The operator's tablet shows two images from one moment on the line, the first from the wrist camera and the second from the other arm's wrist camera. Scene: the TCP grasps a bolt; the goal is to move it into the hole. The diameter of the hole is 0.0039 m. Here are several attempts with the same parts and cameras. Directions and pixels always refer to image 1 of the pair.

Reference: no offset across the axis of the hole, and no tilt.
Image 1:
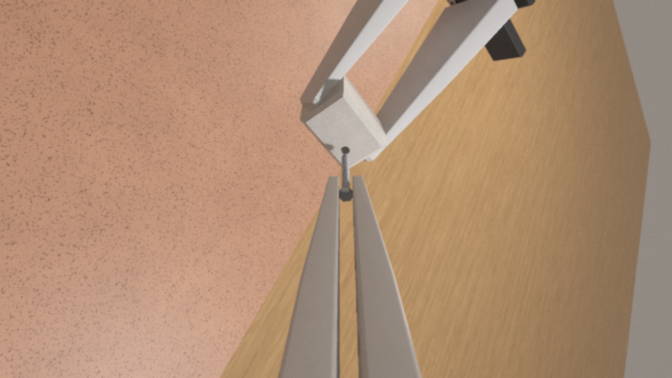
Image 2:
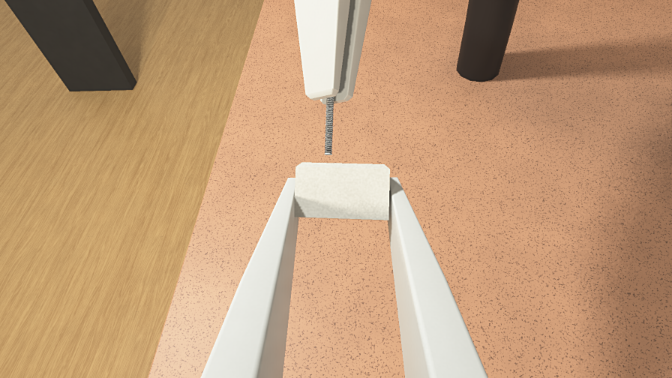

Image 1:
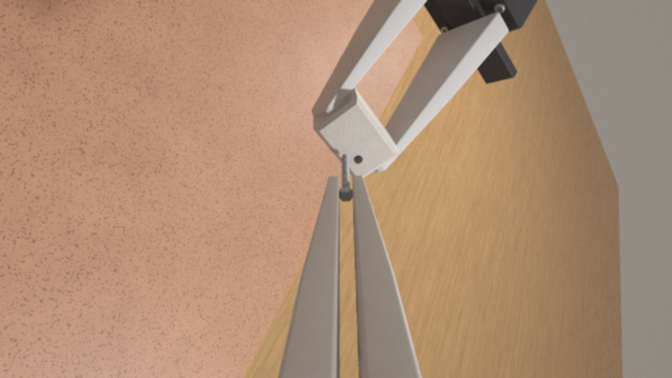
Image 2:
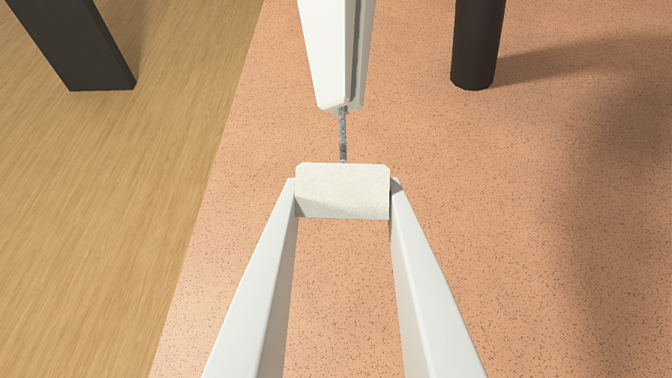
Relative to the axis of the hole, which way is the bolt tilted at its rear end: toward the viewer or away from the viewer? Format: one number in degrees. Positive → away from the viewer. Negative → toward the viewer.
+6.9

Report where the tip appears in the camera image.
(345, 156)

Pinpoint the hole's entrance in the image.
(358, 159)

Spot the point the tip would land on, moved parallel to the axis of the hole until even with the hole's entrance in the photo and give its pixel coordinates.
(344, 153)

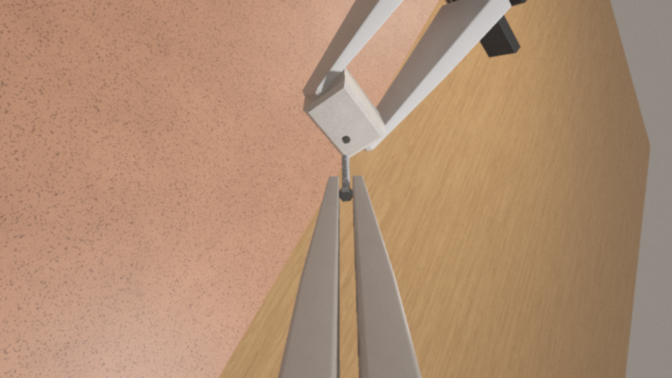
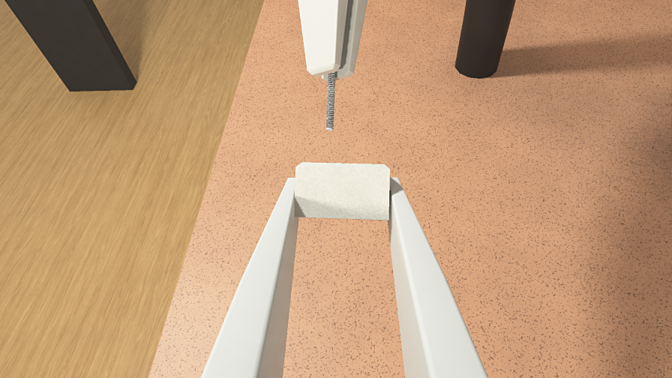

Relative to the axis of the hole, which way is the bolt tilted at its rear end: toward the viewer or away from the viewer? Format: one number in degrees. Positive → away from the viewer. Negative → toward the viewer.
0.0

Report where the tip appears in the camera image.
(345, 157)

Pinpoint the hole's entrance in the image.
(346, 139)

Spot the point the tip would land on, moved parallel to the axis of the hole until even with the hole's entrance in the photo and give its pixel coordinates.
(345, 139)

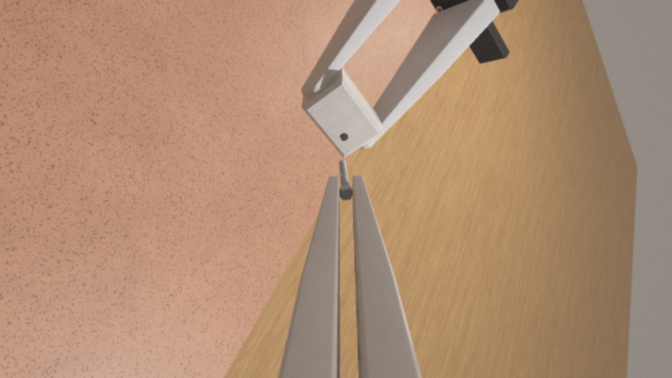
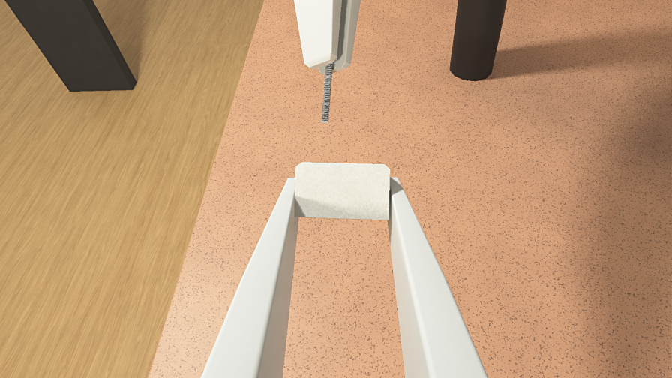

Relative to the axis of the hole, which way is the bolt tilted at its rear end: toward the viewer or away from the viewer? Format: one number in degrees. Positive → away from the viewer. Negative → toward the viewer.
-4.0

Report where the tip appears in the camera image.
(342, 163)

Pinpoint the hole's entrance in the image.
(344, 137)

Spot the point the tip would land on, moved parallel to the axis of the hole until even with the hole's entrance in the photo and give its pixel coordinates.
(341, 143)
